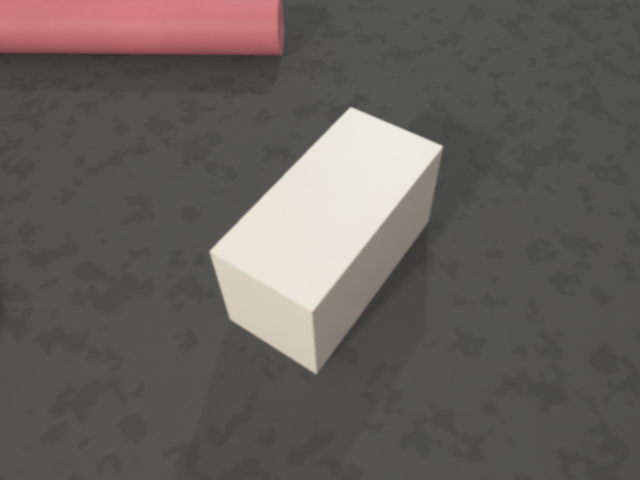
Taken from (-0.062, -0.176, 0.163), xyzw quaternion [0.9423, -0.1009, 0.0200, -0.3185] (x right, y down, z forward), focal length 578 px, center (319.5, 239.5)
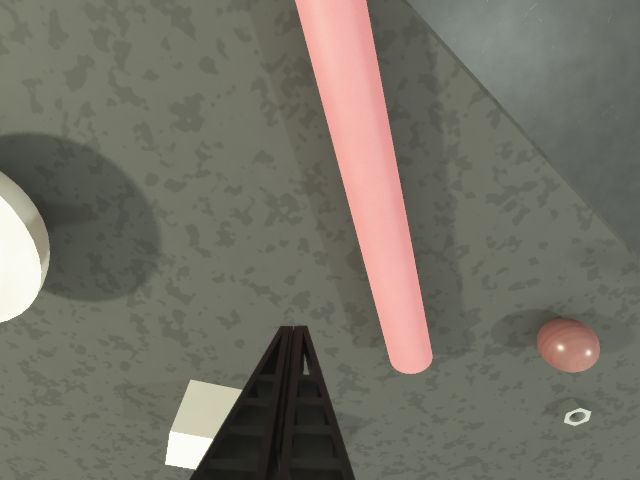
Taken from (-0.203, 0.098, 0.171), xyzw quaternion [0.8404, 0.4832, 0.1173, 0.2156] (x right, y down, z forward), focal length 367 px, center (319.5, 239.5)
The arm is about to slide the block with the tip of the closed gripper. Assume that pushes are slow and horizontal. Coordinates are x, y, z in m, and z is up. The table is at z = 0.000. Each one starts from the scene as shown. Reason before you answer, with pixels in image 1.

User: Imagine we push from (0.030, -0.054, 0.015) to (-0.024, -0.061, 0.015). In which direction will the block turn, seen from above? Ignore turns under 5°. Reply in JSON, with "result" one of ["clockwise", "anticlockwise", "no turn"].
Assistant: Center of mass: (334, 234)
Path: (521, 178) to (374, 222)
Looking along the push, its line passes 0.003 m right of the center of mass.
The fingertip meets that side 54° from head-on, so it slides along it, and the force ends up right of the center of mass.
That turns it counterclockwise.
Answer: {"result": "anticlockwise"}

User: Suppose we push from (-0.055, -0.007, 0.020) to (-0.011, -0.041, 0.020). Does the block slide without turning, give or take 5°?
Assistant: Center of mass: (334, 234)
Path: (257, 117) to (395, 160)
Looking along the push, its line passes 0.037 m left of the center of mass.
Pushing on the left turns it clockwise.
Answer: No.

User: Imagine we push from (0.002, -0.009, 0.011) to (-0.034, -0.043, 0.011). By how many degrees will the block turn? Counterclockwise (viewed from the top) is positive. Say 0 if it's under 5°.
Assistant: Center of mass: (334, 234)
Path: (403, 115) to (332, 195)
Looking along the push, its line passes 0.014 m right of the center of mass.
Pushing on the right turns it counterclockwise.
Answer: 18

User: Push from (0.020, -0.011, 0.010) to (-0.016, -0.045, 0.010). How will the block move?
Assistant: Center of mass: (334, 234)
Path: (447, 113) to (384, 190)
The line of the push goes through the center of mass.
That leaves almost no lever to turn it.
Answer: It slides along with almost no turn.

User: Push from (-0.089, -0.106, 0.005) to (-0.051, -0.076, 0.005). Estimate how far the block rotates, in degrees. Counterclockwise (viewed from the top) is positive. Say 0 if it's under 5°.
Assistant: Center of mass: (334, 234)
Path: (190, 401) to (302, 288)
Looking along the push, its line passes 0.001 m left of the center of mass.
That leaves almost no lever to turn it.
Answer: 0
